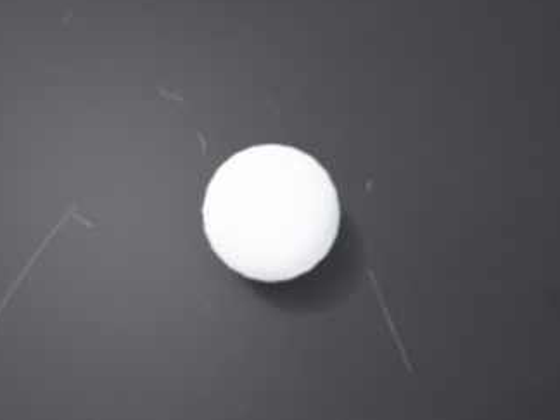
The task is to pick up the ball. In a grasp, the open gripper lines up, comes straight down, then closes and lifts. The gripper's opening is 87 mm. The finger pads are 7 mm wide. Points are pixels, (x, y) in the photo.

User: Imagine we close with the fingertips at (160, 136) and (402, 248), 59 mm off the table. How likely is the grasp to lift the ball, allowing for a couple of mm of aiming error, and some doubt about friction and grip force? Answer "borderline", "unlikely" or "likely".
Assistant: unlikely
